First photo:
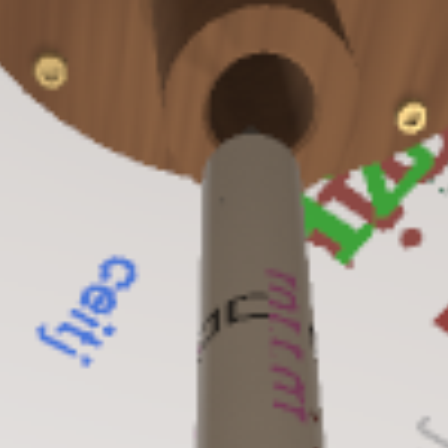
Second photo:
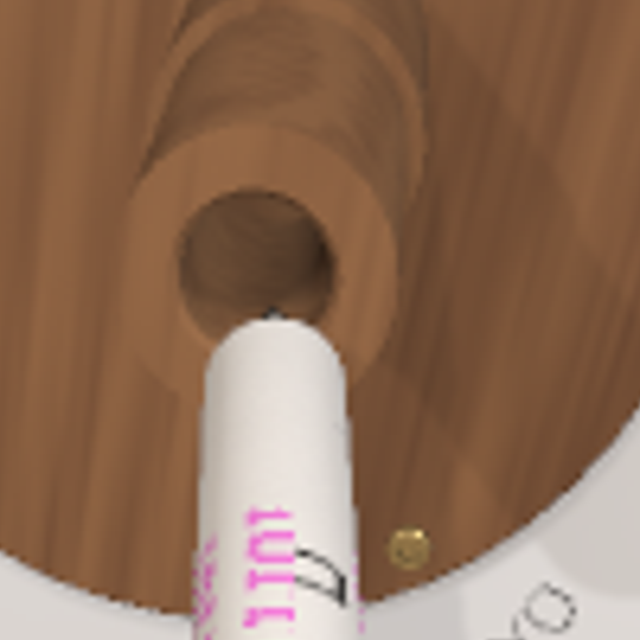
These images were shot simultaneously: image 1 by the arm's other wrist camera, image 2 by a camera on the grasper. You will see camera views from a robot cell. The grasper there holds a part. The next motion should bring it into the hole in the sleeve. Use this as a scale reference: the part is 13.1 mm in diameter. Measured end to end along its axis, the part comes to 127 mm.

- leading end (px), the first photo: [250, 131]
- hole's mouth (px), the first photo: [262, 110]
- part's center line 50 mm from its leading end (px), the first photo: [256, 323]
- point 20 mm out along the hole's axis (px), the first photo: [276, 180]
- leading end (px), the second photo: [273, 314]
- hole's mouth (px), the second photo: [255, 281]
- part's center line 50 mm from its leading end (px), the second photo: [277, 589]
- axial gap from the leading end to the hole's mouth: 7.1 mm
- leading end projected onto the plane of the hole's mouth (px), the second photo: [278, 287]
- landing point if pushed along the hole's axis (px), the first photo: [245, 107]
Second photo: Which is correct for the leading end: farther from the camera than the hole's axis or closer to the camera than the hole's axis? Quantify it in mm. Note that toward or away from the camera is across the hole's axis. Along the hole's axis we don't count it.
farther, 0.1 mm
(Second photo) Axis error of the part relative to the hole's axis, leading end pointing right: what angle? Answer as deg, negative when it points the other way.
-5
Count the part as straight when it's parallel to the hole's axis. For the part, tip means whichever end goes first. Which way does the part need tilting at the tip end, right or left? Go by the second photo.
Right
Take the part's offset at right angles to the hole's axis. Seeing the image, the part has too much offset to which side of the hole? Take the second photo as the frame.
The right
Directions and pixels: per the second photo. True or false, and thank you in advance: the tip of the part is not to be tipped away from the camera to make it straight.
False
